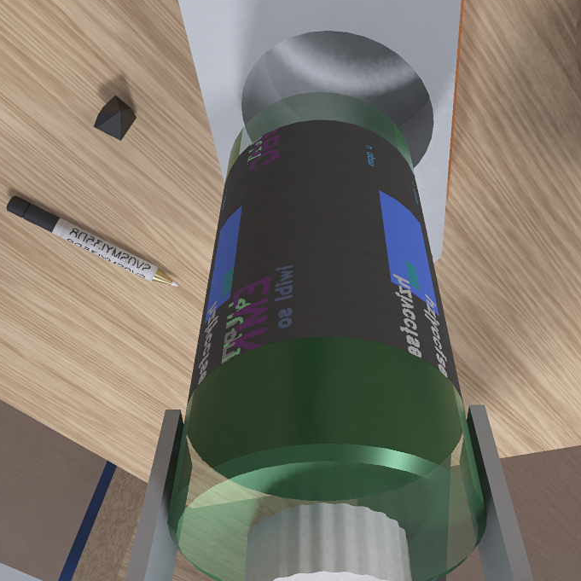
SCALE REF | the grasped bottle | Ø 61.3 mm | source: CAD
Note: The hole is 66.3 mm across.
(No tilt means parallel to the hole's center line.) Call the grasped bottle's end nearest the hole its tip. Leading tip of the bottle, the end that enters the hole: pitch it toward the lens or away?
Toward the lens
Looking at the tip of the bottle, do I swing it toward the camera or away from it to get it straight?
Toward
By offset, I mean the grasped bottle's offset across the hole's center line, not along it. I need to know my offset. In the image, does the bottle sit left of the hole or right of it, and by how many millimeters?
Left of it, 0.6 mm
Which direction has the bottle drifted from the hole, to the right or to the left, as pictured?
It has drifted to the left.
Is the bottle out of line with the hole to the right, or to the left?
left
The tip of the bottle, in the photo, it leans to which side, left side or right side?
left
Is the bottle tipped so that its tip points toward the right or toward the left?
Its tip points toward the left.
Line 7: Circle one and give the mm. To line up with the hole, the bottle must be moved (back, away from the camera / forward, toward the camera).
Forward, toward the camera, 9.3 mm
